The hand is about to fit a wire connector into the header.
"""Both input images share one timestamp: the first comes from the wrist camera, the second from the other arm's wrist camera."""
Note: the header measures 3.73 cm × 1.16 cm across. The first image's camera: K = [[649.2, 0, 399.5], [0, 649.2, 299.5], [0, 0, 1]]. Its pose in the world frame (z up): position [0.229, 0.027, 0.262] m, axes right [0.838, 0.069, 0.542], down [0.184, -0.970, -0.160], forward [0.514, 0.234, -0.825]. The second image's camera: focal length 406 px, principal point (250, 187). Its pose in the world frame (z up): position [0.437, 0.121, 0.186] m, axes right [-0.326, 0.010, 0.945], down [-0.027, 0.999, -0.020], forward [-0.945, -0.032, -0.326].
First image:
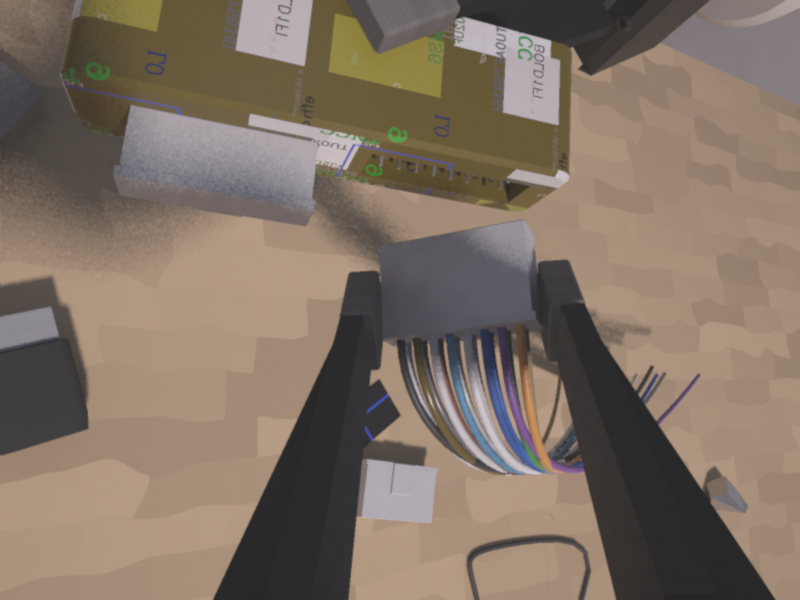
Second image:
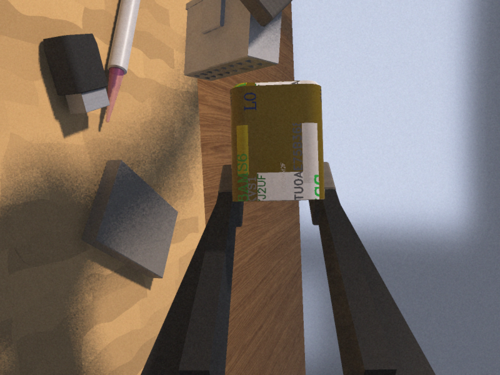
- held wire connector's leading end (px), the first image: (455, 239)
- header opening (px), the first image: (444, 180)
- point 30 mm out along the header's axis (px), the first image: (436, 308)
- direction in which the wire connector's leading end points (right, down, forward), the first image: [-0.03, -0.96, 0.28]
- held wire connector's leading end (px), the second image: (226, 70)
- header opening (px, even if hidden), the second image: (271, 103)
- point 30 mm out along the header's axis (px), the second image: (269, 14)
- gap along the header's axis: 8.8 mm
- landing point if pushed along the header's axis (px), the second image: (227, 98)
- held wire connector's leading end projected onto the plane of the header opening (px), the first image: (457, 206)

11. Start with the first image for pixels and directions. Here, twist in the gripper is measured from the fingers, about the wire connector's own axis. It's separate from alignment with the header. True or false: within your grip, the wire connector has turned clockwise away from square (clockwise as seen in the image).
False

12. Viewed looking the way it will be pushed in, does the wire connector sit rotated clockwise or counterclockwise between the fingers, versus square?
counterclockwise

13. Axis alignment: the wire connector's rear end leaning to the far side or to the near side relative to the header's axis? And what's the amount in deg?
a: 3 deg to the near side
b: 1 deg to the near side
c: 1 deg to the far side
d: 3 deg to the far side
a

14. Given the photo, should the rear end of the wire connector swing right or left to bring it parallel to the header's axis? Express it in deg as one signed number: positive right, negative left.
-6

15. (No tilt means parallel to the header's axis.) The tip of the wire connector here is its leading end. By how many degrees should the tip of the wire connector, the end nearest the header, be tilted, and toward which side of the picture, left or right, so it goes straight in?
6° to the right

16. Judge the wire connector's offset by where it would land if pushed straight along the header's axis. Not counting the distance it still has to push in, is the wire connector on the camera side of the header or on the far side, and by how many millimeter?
On the far side, 16.0 mm.

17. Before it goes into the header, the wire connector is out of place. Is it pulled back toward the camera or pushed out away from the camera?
Pushed out

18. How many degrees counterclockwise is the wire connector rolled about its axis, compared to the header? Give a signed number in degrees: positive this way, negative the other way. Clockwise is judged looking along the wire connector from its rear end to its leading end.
+40

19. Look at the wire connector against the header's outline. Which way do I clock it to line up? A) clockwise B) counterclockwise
A

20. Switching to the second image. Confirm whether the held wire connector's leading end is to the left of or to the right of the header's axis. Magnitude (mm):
left, 14.2 mm

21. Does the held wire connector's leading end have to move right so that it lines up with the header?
yes
